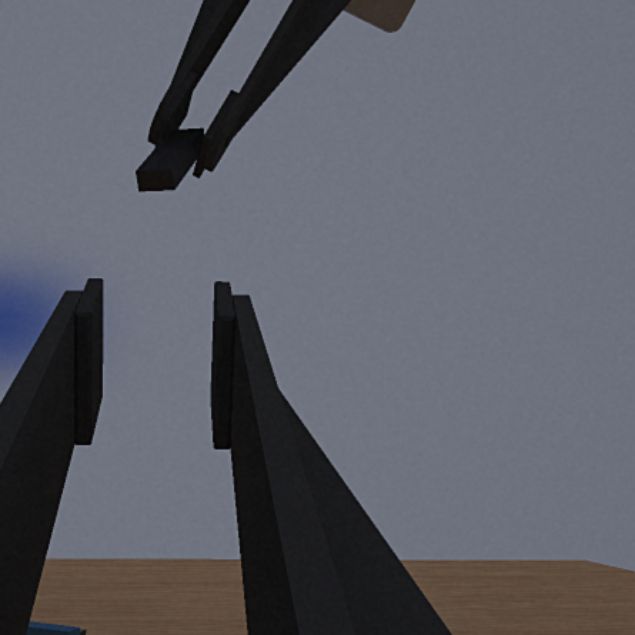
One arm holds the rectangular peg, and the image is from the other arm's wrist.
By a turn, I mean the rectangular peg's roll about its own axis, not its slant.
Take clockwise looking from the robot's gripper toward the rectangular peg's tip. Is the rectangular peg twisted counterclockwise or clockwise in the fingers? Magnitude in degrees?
Clockwise, 29°

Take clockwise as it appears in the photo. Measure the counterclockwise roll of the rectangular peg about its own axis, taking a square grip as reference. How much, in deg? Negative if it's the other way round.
29

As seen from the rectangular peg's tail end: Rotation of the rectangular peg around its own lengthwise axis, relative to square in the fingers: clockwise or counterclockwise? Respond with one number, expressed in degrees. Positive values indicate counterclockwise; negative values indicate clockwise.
-29

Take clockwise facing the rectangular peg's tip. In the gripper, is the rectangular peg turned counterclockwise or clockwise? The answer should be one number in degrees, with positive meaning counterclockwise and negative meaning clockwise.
29
